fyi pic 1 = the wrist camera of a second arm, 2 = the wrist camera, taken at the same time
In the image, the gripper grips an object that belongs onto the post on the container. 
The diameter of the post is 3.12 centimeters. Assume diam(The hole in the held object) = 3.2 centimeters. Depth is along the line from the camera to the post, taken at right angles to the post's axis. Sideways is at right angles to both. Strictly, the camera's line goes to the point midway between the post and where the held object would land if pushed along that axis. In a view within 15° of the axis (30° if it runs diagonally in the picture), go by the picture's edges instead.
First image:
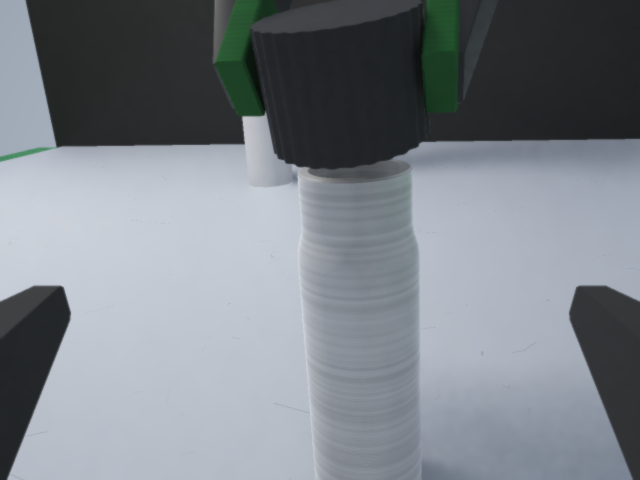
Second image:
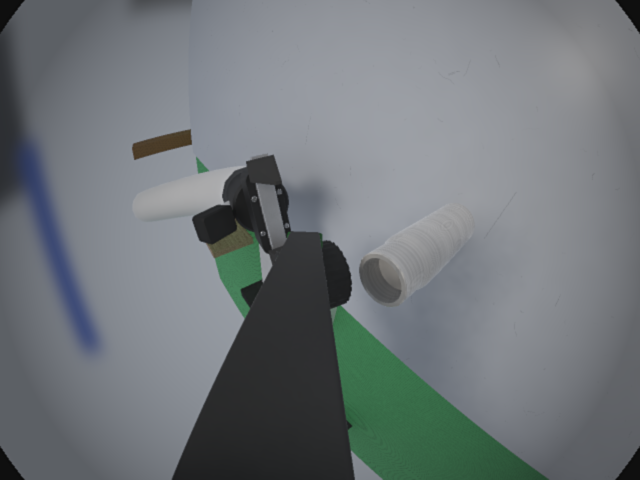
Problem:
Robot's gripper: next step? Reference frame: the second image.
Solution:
Swing the object's rear end 11.2° down in the image and 4.8° towards the camera, pivoting on its leading end. Shift the object 16.8 mm down in the image and 15.5 mm towards the camera. Then guide it straight on.
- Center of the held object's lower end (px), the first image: (350, 137)
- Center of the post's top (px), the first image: (354, 168)
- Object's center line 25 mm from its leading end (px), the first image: (336, 22)
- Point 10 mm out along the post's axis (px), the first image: (352, 131)
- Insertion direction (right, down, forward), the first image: [0.06, 0.95, 0.32]
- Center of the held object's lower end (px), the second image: (333, 272)
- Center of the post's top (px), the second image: (380, 281)
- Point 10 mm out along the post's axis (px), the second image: (367, 290)
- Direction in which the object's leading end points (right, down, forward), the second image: [0.88, -0.19, 0.43]
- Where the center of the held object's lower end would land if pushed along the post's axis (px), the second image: (348, 264)
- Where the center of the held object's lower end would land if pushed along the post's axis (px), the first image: (353, 187)
